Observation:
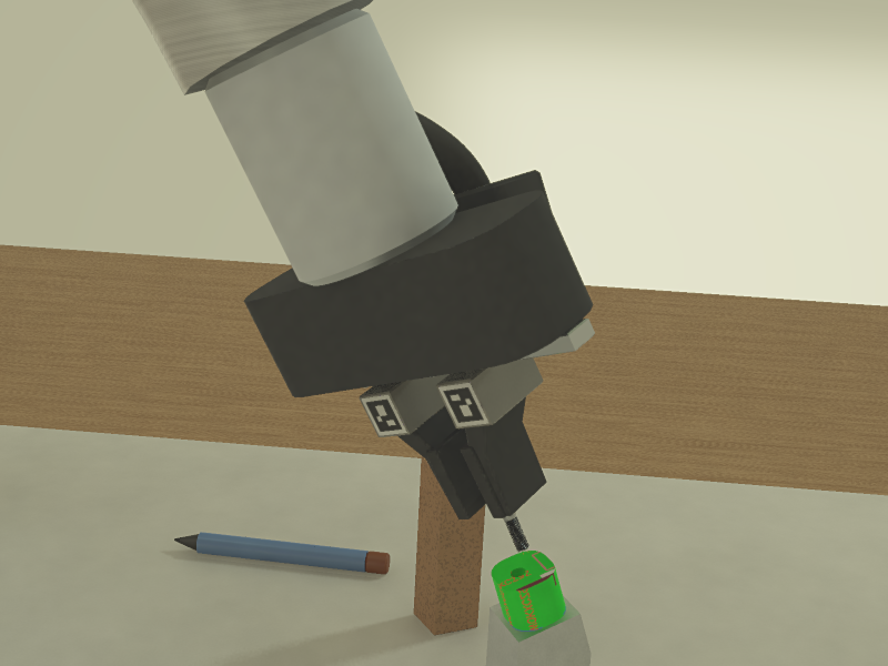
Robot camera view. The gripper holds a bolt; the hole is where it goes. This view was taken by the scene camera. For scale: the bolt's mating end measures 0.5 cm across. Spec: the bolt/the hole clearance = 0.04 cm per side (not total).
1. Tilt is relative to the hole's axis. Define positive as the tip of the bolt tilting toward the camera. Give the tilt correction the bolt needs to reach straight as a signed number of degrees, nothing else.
-14

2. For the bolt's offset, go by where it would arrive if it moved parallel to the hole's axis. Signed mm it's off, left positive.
-4.1 mm

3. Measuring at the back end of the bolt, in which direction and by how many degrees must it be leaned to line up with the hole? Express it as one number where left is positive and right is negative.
-7°

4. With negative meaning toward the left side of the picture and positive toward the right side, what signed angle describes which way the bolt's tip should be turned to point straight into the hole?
-7°

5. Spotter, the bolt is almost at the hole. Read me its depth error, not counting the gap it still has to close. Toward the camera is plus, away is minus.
+4.5 mm

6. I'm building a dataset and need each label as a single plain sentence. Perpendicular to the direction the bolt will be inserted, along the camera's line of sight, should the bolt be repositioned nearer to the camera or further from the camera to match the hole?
It should be repositioned further from the camera.

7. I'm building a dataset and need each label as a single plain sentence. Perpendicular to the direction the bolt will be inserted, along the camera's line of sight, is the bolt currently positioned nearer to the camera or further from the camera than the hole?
It is positioned nearer to the camera.
